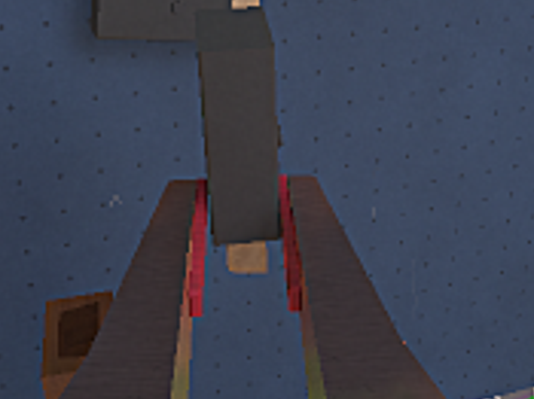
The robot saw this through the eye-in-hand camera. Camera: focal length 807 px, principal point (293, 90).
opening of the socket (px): (79, 330)
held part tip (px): (245, 251)
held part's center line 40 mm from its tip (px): (234, 59)
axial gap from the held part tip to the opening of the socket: 10.3 mm
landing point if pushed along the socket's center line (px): (247, 294)
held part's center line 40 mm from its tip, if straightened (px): (234, 59)
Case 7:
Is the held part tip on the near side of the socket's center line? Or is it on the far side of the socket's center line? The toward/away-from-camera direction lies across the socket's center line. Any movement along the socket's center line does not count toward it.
far side
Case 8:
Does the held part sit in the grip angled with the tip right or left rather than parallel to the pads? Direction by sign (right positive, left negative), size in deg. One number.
1
